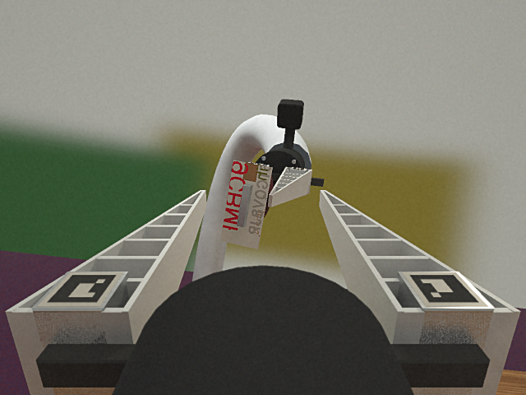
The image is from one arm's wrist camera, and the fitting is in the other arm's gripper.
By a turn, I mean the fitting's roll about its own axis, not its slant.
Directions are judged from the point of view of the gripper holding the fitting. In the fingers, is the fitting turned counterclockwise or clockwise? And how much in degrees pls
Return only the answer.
4° counterclockwise

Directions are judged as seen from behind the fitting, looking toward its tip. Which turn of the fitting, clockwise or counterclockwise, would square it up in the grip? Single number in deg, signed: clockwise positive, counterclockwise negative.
+4

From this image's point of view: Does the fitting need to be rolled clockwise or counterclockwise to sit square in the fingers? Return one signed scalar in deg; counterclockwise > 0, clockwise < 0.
+4

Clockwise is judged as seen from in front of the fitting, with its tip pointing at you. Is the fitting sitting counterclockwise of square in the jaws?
No
